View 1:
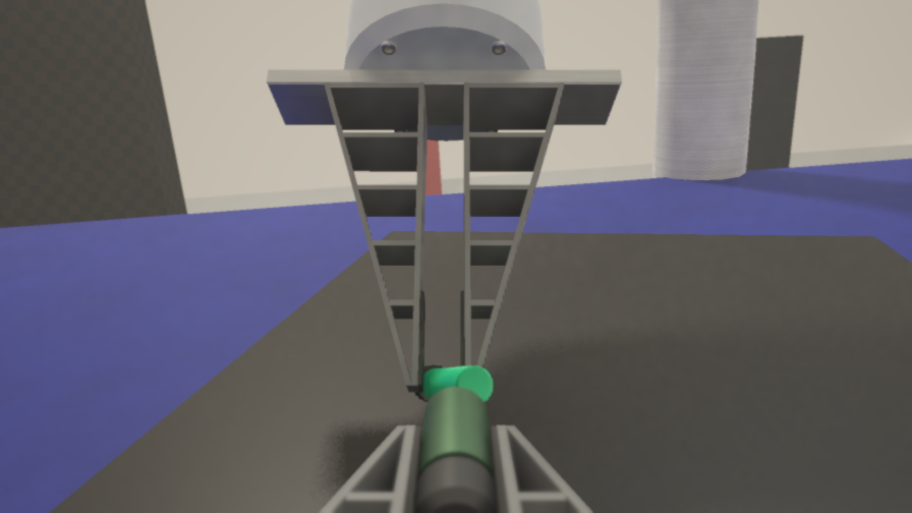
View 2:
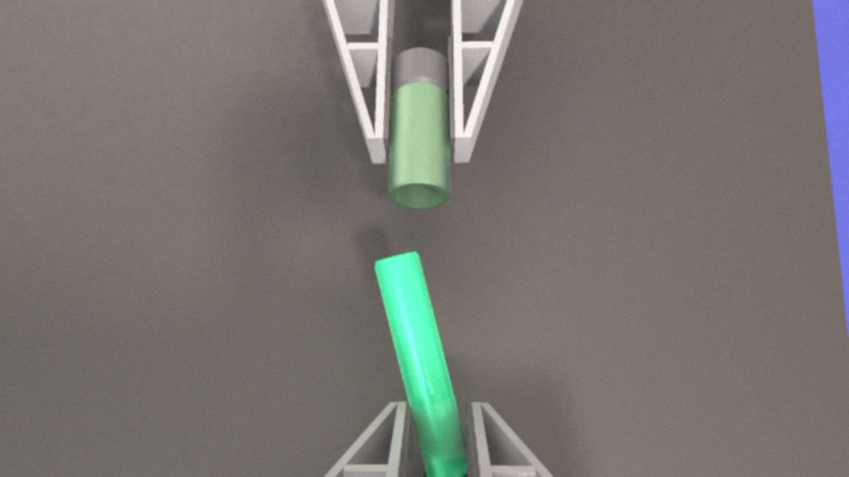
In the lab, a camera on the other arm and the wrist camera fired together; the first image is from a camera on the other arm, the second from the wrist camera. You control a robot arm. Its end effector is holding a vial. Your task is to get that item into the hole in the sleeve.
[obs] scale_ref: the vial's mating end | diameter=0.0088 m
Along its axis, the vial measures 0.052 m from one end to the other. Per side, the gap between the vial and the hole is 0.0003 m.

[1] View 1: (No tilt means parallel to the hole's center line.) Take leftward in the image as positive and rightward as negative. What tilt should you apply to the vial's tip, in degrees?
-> 14.7°

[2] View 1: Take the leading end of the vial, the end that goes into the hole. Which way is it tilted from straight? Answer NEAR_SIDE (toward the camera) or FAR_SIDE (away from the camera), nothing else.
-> NEAR_SIDE

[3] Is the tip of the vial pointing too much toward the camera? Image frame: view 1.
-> Yes

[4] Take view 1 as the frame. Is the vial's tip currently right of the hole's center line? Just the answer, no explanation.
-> Yes
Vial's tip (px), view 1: (475, 385)
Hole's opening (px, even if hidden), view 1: (456, 414)
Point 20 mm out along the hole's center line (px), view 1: (456, 373)
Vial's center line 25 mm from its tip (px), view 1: (450, 384)
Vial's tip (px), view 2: (395, 256)
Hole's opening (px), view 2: (419, 197)
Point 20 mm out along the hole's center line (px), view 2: (417, 290)
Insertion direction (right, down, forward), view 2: [0.01, -0.91, 0.40]
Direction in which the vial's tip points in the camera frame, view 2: [-0.24, -0.97, -0.02]
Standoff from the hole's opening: 1.3 cm
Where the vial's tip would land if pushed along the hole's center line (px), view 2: (397, 197)
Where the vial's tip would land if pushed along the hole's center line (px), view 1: (477, 414)

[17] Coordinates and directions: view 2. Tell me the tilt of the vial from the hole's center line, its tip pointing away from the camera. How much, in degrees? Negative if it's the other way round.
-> -24.3

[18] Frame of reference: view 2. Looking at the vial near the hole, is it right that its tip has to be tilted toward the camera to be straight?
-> No
